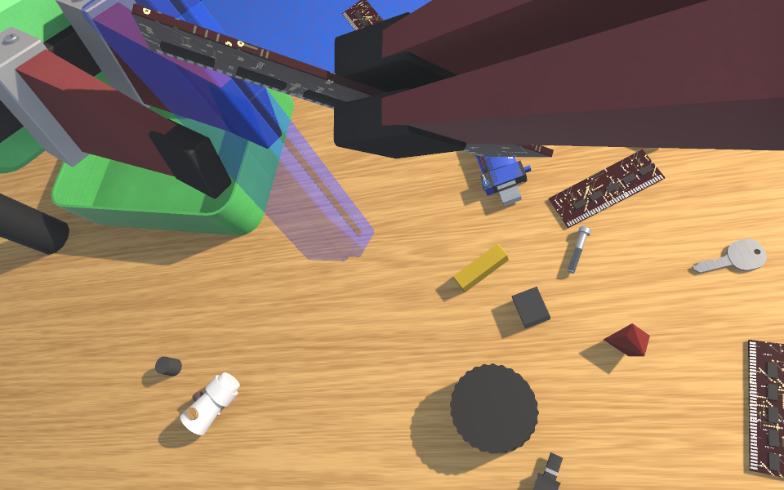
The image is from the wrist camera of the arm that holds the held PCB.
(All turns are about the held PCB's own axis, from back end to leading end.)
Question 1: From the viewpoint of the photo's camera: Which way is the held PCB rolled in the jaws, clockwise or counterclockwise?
Clockwise
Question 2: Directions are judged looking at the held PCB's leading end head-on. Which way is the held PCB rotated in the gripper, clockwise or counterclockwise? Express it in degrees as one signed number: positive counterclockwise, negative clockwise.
12
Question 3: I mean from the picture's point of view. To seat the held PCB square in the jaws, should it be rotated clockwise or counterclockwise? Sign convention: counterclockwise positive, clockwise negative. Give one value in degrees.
12
